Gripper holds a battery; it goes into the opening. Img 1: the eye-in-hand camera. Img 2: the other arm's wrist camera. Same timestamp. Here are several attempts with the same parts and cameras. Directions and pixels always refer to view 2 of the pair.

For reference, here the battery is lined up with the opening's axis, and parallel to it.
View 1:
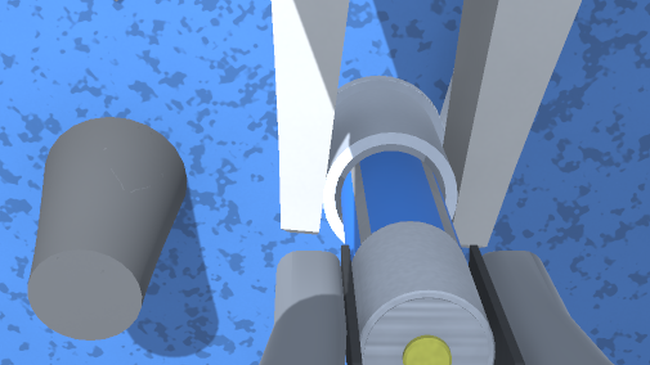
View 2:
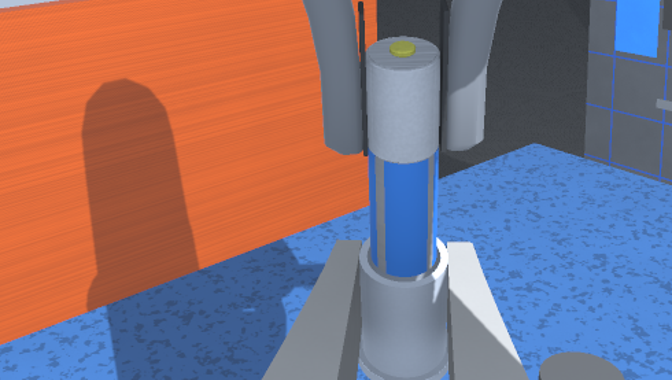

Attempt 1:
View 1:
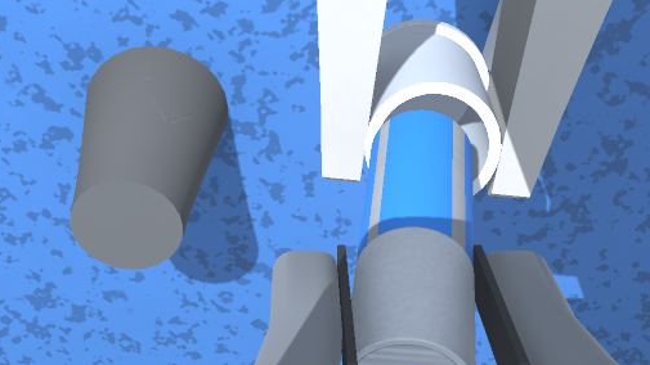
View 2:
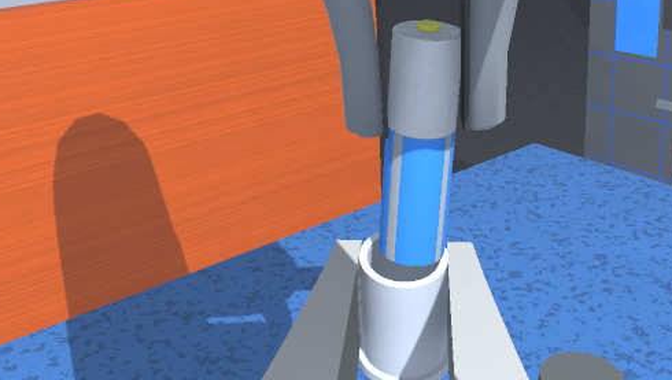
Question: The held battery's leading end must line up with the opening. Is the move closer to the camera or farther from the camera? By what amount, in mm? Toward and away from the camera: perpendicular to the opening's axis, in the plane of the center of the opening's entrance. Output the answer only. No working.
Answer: closer, 0.6 mm
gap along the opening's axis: 1.3 mm

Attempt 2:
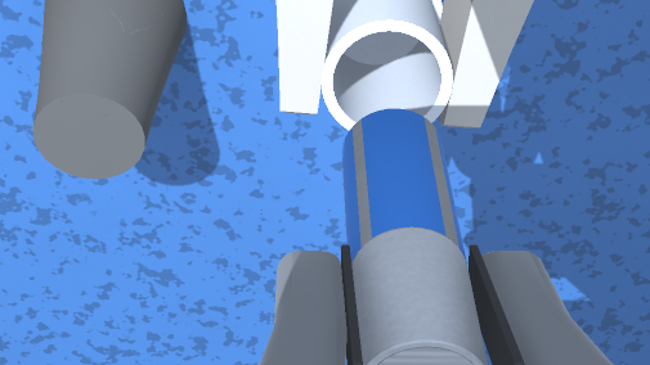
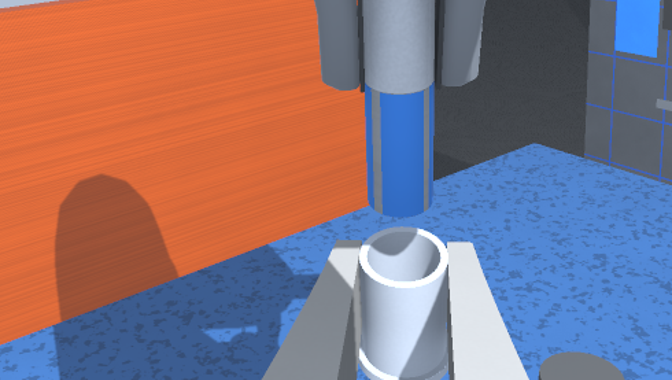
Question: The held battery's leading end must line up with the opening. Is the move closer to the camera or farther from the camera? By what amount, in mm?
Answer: closer, 6.1 mm
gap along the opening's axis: 10.4 mm

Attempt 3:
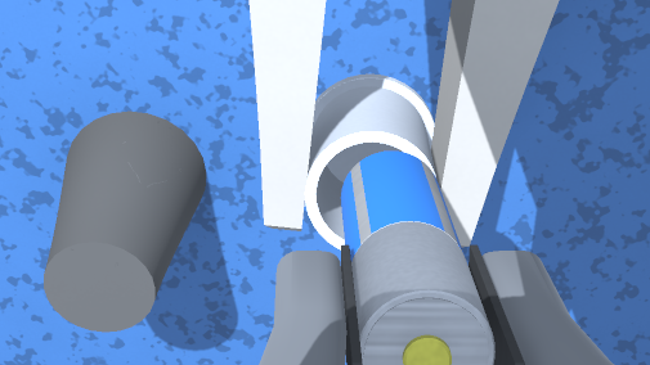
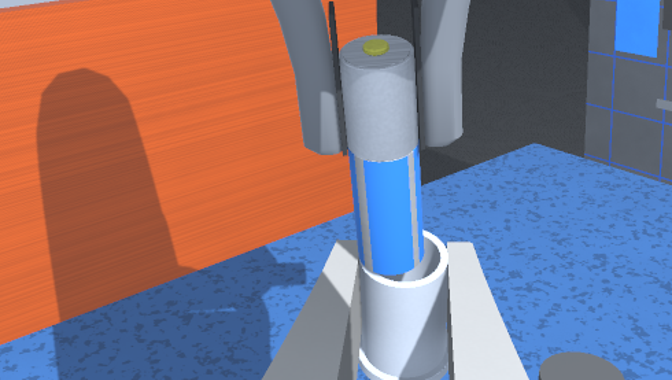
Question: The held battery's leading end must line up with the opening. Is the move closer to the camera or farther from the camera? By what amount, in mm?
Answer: farther, 0.2 mm
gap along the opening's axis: 0.9 mm
